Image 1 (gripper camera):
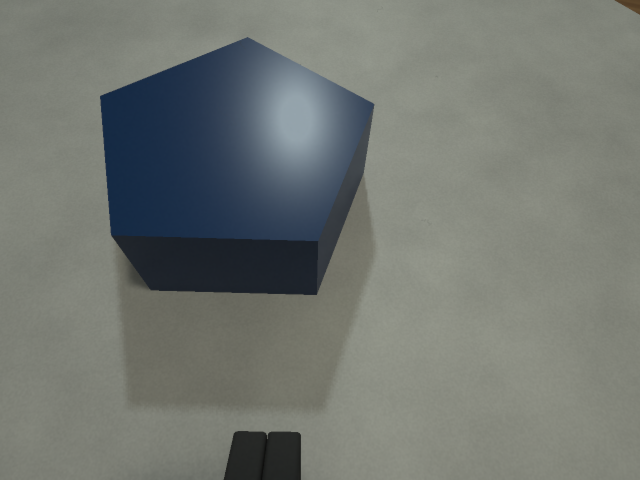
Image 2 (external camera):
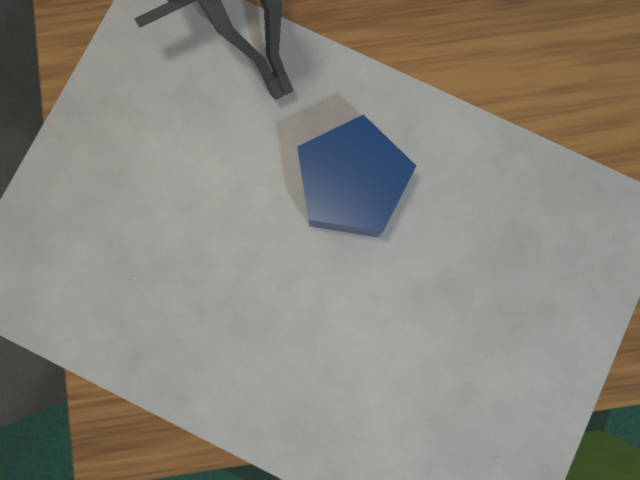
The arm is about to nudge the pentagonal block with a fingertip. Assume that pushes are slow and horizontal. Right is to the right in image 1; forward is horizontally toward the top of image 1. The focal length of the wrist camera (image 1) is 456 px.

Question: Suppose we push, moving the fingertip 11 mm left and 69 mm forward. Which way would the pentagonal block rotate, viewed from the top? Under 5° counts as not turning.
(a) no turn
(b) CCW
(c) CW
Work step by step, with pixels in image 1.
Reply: The push goes from [268, 463] to [245, 214].
In image 1, it goes mostly up.
The center of mass is at [239, 169]. Projected to the push's height, it's at [241, 180].
The push's line passes through the center of mass.
Pushing up, through the center of mass, slides it with almost no turn.
Answer: a

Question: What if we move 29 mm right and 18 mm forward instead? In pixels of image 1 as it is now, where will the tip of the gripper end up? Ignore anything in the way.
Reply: [388, 385]

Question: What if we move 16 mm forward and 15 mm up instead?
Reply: [267, 378]
